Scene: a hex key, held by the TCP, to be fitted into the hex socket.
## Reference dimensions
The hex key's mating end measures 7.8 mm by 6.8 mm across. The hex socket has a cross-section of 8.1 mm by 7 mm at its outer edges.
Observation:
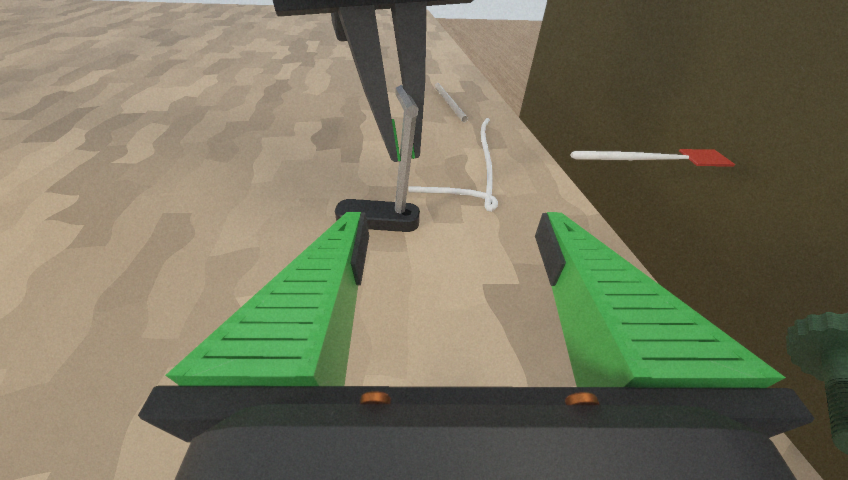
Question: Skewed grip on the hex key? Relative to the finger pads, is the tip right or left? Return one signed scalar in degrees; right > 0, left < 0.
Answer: -8

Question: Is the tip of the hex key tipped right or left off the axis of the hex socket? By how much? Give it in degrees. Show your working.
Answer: Tip at (399, 210)
50 mm back along its center line: (406, 148)
If it were straight, that would be at (399, 147)
The difference has a component of 7.4 px right
At about 1.6 px/mm, that's 7.4 / 1.6 = 4.6 mm
Its top leans asin(4.6 / 50) = 5° that way, so its tip points left
Answer: 5 deg left

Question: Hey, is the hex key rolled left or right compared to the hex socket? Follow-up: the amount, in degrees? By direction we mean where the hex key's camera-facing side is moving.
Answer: Unclear from this view: probably between 7 deg left and 28 deg right. A closer look or another angle would help.
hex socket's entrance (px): (406, 212)
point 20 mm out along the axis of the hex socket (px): (406, 189)
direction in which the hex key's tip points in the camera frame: [-0.14, 0.72, 0.68]
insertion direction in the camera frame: [-0.04, 0.73, 0.68]

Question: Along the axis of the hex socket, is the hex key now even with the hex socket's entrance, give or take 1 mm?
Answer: yes
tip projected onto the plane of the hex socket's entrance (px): (399, 211)
